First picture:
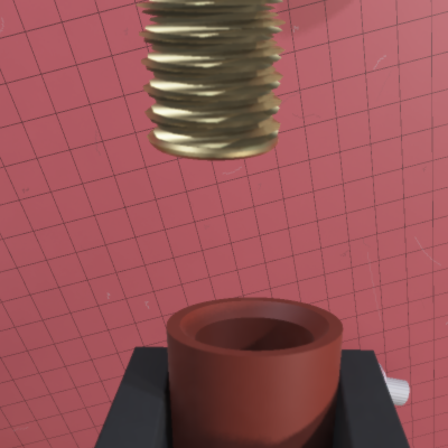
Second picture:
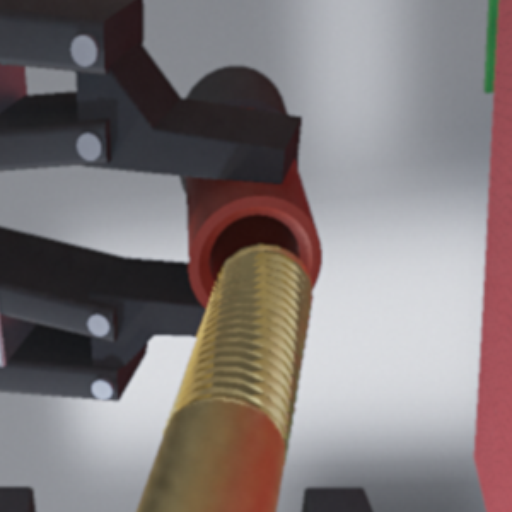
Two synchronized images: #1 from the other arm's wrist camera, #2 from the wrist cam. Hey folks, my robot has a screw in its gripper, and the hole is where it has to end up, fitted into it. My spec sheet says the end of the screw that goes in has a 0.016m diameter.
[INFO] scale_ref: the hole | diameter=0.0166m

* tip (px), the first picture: (214, 143)
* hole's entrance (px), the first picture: (254, 322)
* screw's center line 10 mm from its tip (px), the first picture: (212, 45)
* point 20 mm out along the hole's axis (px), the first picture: (256, 167)
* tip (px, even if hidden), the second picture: (264, 291)
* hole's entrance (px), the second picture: (255, 264)
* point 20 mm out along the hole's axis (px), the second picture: (263, 314)
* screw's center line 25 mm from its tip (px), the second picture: (244, 370)
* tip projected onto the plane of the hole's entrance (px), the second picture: (254, 236)
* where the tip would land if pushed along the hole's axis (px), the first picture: (217, 323)

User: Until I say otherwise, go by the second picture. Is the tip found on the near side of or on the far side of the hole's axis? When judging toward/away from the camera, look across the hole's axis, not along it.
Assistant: near side

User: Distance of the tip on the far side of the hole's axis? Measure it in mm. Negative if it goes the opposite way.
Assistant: -5.1

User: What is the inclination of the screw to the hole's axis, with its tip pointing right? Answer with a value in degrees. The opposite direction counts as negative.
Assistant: 11

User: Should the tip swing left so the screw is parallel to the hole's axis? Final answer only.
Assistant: yes

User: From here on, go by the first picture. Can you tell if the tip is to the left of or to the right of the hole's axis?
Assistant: left

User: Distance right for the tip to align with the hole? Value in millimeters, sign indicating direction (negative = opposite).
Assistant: 5.2
